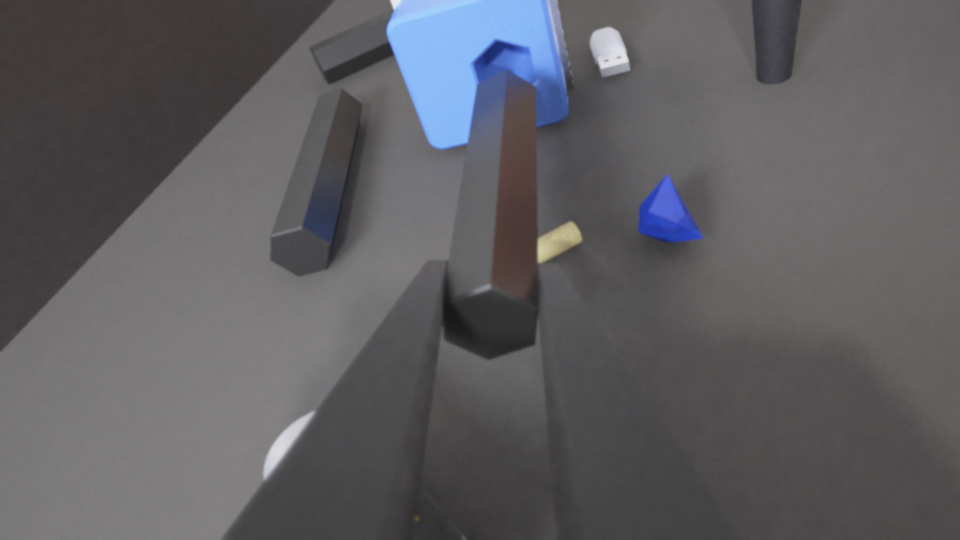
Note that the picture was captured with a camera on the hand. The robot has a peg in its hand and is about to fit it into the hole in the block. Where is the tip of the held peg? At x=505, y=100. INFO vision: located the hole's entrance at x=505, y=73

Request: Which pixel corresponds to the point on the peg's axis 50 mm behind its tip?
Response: x=500, y=177
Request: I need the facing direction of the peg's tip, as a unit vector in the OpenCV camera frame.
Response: [0.06, -0.65, 0.76]
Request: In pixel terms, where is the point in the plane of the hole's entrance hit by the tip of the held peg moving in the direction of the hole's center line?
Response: x=506, y=75
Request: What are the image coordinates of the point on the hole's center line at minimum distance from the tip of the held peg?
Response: x=504, y=97
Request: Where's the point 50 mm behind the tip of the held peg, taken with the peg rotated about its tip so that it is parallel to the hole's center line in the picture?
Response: x=503, y=181
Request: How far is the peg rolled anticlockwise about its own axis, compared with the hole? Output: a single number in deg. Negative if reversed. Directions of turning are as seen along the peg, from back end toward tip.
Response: -16.5
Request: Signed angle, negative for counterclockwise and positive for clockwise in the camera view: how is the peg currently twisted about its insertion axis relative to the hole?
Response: 16.5°
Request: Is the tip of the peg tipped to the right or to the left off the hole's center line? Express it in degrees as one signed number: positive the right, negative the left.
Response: +1.1
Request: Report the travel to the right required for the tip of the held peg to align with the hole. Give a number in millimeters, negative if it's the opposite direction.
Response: -0.6
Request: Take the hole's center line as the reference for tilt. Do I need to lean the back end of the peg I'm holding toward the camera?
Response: No.
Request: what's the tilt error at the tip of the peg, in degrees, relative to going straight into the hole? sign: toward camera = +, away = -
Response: -1.9°
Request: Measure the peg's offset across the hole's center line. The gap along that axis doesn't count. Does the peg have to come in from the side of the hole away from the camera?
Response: Yes
